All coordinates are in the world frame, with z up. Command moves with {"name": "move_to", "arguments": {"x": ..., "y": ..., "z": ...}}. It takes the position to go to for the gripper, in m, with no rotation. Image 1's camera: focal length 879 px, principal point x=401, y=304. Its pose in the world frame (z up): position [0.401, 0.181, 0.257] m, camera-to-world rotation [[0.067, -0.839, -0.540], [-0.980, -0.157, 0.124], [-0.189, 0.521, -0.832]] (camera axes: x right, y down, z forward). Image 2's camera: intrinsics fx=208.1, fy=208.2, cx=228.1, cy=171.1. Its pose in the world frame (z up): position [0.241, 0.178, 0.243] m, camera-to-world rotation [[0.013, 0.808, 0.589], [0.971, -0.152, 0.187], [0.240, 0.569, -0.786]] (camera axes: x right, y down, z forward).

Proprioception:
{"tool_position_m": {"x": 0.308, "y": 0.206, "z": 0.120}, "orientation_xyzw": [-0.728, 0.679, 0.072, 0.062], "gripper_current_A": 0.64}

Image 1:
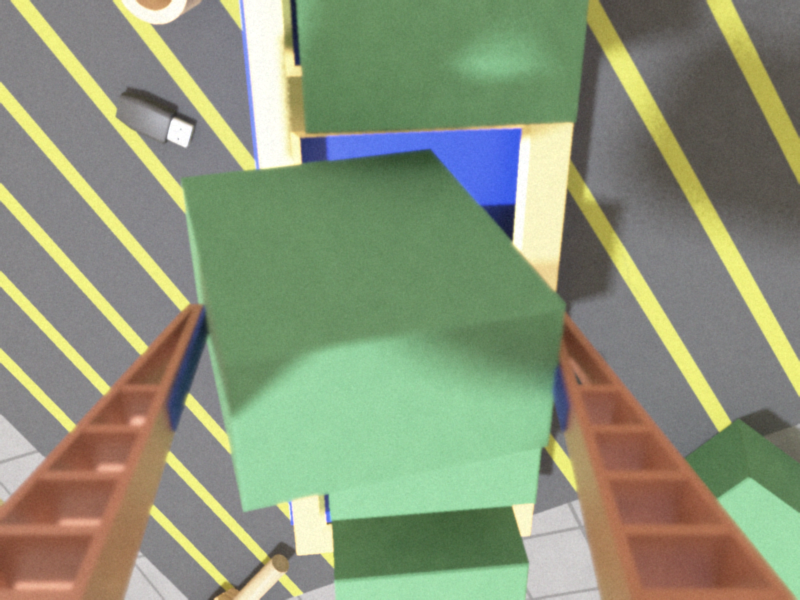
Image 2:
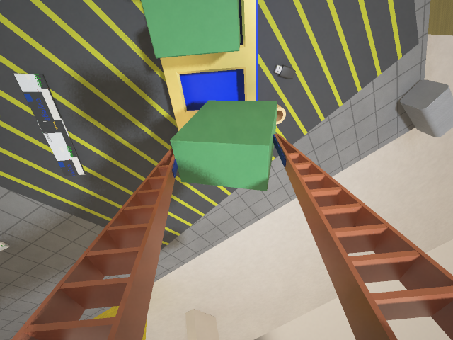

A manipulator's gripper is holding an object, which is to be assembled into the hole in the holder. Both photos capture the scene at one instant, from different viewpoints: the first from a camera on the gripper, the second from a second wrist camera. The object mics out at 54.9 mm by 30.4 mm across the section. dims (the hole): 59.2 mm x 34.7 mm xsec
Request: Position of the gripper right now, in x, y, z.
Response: {"x": 0.308, "y": 0.206, "z": 0.120}

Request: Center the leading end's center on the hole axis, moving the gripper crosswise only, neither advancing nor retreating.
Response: {"name": "move_to", "arguments": {"x": 0.298, "y": 0.179, "z": 0.112}}
